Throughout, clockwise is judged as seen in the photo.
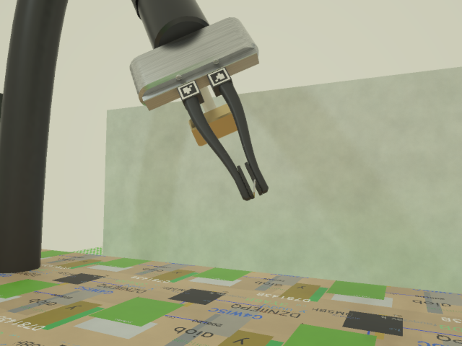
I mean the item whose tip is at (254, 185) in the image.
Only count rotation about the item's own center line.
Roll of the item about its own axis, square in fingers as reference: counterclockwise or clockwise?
Clockwise
